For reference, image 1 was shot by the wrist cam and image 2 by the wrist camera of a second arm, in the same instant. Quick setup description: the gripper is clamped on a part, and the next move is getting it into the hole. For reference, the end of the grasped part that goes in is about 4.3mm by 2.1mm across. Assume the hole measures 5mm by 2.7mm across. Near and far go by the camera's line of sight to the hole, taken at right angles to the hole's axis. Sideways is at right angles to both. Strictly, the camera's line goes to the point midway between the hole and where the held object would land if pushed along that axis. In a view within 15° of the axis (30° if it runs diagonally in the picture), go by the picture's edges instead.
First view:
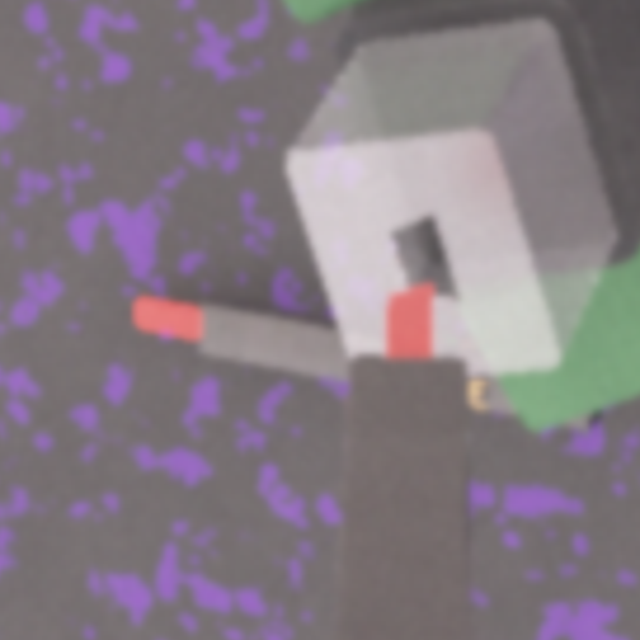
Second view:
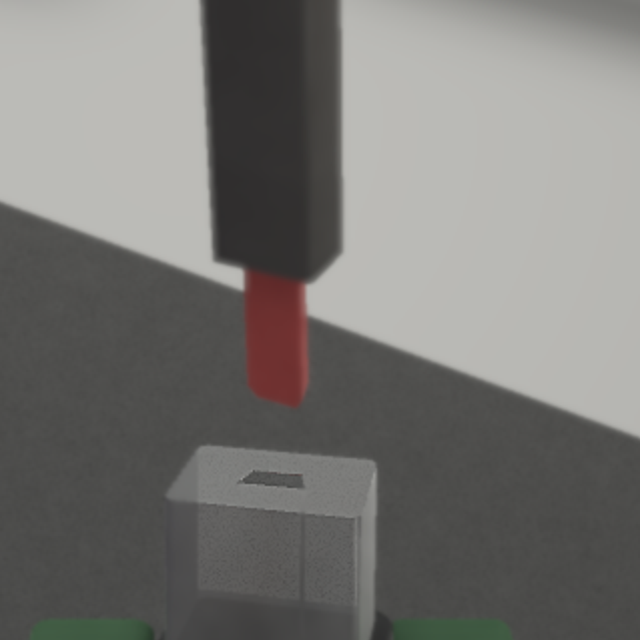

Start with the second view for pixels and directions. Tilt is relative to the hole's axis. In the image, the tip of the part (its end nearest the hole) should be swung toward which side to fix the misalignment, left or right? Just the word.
left

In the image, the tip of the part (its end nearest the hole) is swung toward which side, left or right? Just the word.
right

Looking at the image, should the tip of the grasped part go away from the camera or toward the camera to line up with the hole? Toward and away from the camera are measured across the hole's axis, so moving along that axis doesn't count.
Away

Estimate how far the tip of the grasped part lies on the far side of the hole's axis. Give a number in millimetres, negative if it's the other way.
-1.6

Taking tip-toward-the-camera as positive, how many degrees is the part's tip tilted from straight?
-17 degrees

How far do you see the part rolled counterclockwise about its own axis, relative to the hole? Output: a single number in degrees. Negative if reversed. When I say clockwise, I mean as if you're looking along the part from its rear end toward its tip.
-17

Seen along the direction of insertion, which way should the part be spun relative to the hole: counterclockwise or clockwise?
It should be spun counterclockwise.

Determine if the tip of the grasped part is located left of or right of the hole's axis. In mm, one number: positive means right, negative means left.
0.5
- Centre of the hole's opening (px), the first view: (422, 260)
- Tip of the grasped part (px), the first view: (409, 314)
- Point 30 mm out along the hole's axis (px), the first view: (225, 620)
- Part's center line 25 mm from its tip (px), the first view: (404, 595)
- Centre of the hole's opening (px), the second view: (274, 479)
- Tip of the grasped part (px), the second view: (281, 397)
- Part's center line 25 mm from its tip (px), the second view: (272, 67)
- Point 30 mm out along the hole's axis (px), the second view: (279, 68)
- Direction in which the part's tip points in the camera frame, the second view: [0.05, 0.92, 0.38]
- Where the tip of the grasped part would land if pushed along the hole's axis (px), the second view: (280, 487)
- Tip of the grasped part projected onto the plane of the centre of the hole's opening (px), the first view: (446, 244)

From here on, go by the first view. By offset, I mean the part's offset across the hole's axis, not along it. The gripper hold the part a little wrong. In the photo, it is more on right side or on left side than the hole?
Right side

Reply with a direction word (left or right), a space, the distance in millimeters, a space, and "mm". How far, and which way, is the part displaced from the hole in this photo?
right 0.7 mm
